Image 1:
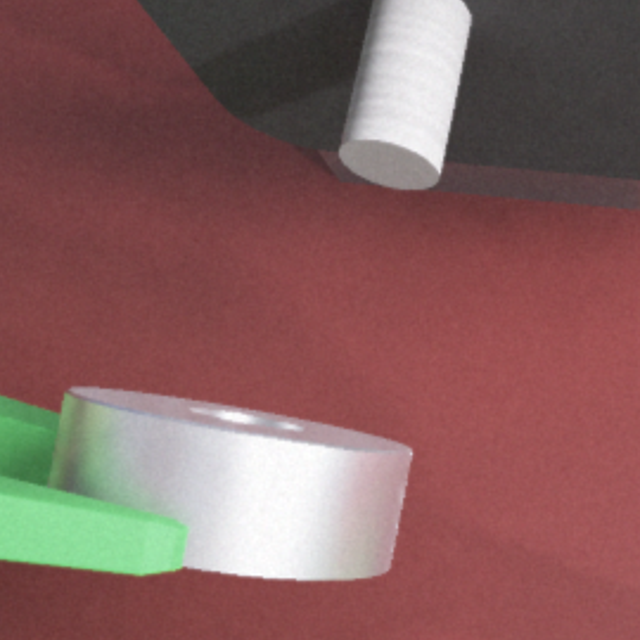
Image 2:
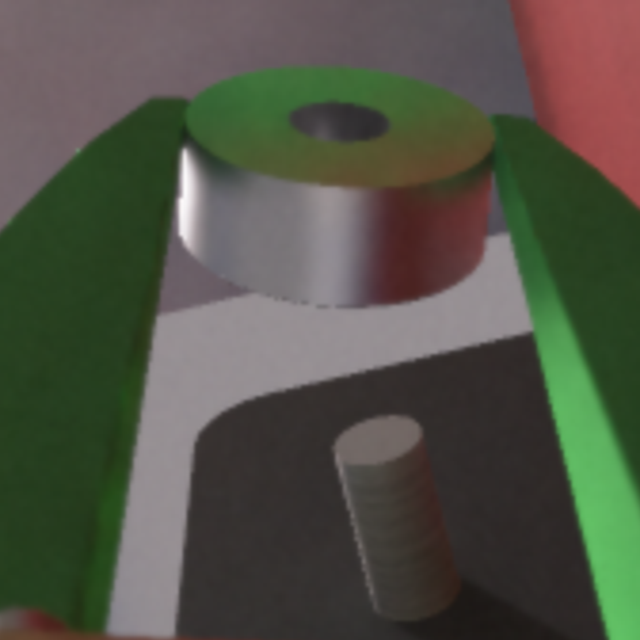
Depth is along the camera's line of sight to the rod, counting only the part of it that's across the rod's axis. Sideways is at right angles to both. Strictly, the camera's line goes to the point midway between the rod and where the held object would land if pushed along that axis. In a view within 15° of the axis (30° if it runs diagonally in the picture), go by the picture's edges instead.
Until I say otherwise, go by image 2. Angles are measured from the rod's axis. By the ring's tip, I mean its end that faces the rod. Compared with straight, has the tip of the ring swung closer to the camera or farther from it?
farther
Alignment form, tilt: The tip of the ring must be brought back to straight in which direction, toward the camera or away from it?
The tip must be brought back 6.7° toward the camera.
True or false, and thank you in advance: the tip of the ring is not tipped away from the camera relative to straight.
False
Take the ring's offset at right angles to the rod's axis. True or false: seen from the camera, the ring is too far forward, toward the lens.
True
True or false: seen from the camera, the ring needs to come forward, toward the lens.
False
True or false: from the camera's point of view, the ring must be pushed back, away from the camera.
True
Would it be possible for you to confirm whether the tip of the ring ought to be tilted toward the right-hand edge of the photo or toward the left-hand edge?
It ought to be tilted toward the right-hand edge.
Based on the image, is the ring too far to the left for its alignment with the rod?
No
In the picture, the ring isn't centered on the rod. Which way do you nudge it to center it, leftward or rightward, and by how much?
Leftward, 0.8 mm
